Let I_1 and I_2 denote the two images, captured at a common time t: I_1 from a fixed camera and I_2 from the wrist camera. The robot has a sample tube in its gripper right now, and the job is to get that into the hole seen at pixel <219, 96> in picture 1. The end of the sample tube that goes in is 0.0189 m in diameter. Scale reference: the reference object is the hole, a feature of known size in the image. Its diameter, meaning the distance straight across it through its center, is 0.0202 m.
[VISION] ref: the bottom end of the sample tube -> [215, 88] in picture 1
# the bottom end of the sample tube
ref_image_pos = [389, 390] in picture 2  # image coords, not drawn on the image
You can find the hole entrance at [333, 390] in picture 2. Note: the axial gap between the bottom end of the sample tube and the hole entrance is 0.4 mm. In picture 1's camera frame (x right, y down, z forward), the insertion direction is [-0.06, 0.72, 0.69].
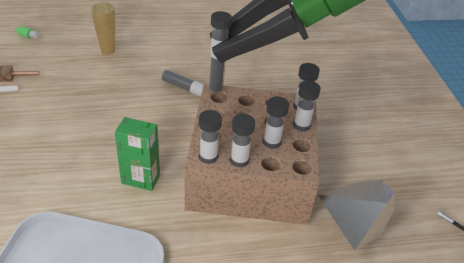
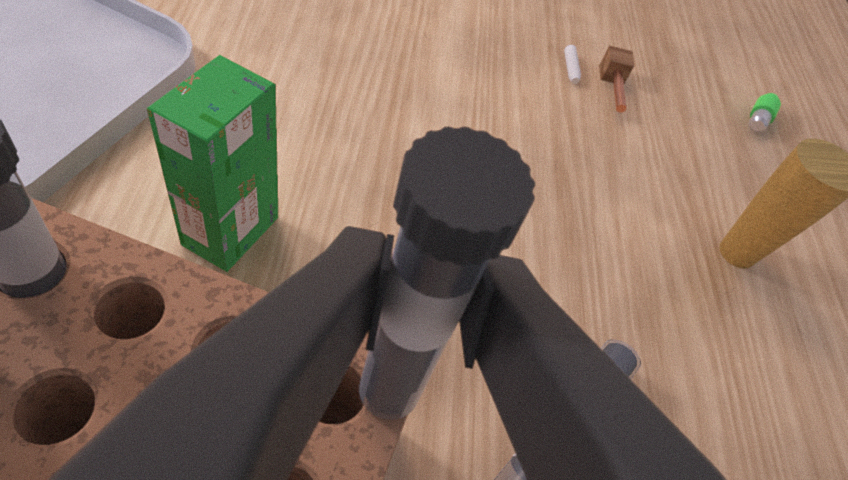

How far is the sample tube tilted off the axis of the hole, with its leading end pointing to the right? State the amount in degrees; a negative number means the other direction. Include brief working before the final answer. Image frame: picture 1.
Leading end at [215, 88]
50 mm back along its center line: [218, 55]
If it were straight, that would be at [217, 55]
The difference has a component of 1.0 px to the right
At about 0.84 px/mm, that's 1.0 / 0.84 = 1.2 mm
Its top leans asin(1.2 / 50) = 1° that way, so its leading end points to the left
So: -1
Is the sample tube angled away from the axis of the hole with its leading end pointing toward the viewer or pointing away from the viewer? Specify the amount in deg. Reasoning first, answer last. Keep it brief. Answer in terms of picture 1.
Leading end at [215, 88]
50 mm back along its center line: [218, 55]
If it were straight, that would be at [217, 55]
The difference has a component of 0.2 px away from the viewer
At about 0.48 px/mm, that's 0.2 / 0.48 = 0.4 mm
Its top leans asin(0.4 / 50) = 0° that way
So: 0°
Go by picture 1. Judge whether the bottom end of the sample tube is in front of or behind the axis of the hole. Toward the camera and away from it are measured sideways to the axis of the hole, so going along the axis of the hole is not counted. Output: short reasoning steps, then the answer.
Picture 1: leading end at [215, 88], hole at [219, 96]
Picture 2: leading end at [389, 390], hole at [333, 390]
Let g be the gap along the axis, d the offset away from picture 1's camera, and s the offset to the right in picture 1
s ≈ -5.2 mm
In picture 1 it looks 10.6 mm out along the axis: 0.77 g + 0.64 d = 10.6
In picture 2 it looks 16.9 mm across the axis (right is positive): 0.98 d - 0.19 s = 16.9
Solving: g = 0.3 mm, d = 16.2 mm
So: Behind
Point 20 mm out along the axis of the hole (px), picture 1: [220, 84]
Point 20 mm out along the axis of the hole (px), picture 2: [338, 363]
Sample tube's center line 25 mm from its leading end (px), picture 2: [401, 358]
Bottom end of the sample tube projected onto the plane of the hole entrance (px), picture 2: [389, 391]
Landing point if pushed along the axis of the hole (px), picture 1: [215, 88]
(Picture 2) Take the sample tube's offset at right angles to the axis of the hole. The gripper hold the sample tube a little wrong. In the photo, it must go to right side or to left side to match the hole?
Left side
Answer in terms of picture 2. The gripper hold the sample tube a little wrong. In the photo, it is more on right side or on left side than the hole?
Right side
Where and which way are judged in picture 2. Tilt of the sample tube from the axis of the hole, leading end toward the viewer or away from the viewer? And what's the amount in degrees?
1° away
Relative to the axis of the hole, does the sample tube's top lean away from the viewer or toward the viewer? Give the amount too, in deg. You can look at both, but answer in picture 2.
1° toward
